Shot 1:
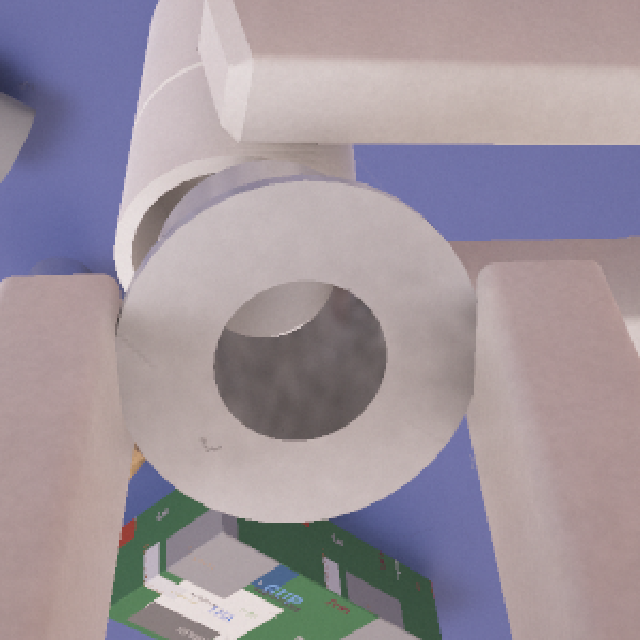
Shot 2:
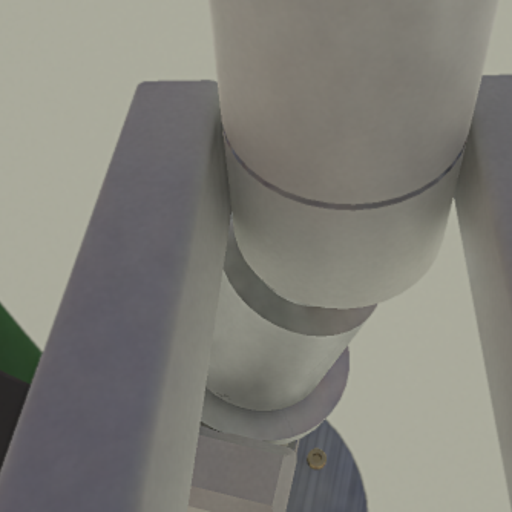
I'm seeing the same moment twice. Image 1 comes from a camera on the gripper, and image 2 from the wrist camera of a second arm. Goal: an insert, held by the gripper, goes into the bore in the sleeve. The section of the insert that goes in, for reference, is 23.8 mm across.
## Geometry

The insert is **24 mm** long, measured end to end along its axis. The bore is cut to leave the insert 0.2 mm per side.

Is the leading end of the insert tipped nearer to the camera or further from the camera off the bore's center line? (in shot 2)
Further

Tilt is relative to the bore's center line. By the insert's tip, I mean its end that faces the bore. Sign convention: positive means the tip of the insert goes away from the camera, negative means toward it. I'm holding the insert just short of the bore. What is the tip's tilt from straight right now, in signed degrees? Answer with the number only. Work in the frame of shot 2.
5.1

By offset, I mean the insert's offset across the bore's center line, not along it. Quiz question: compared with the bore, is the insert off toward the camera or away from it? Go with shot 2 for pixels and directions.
Toward it

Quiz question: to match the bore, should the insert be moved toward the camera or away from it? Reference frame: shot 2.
Away from it
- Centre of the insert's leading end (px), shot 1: (265, 271)
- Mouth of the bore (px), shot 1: (238, 260)
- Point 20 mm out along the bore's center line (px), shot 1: (234, 385)
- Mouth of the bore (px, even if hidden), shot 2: (339, 214)
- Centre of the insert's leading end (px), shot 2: (303, 258)
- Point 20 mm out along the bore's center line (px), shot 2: (334, 291)
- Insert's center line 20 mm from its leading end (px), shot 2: (257, 333)
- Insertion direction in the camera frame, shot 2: [0.03, -0.65, -0.76]
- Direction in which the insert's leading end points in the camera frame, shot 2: [0.37, -0.66, -0.65]
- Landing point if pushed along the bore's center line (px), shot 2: (303, 228)
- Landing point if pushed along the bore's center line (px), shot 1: (266, 230)

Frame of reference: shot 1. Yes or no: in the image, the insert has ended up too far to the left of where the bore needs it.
No

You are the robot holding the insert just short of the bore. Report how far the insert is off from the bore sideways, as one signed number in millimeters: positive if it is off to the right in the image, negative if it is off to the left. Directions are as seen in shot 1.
+3.0 mm

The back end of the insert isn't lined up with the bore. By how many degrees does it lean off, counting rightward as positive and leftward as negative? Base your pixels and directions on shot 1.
+7.0°

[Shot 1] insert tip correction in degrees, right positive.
7.0
